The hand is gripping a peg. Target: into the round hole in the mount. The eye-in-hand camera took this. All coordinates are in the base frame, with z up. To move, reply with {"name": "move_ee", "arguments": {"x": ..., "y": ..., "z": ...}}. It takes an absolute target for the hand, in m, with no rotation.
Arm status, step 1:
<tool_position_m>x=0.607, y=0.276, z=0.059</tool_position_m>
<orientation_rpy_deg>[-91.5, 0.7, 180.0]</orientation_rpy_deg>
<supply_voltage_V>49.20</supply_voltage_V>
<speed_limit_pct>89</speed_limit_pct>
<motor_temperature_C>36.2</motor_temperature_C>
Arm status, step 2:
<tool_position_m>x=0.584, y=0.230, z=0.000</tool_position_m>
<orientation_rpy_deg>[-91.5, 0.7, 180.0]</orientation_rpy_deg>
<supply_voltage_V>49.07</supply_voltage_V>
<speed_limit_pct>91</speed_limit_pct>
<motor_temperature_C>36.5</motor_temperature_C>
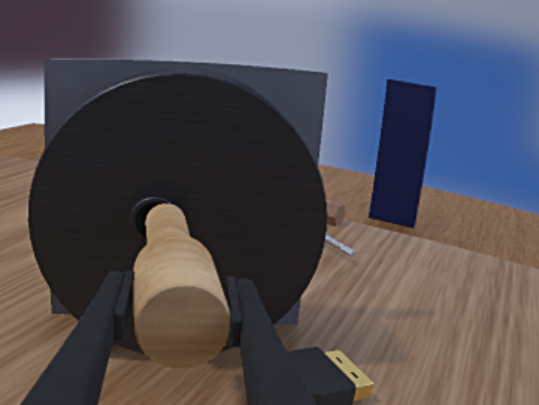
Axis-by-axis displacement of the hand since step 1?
x=-0.023, y=-0.046, z=-0.059

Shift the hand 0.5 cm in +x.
{"name": "move_ee", "arguments": {"x": 0.589, "y": 0.230, "z": 0.000}}

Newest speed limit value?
91%
